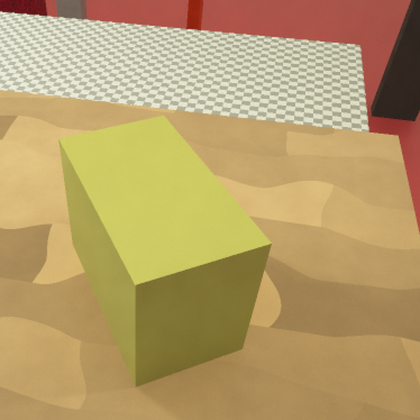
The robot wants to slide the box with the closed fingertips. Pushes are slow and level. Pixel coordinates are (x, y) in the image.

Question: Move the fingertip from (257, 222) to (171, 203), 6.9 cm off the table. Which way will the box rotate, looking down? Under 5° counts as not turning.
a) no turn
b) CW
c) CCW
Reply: c
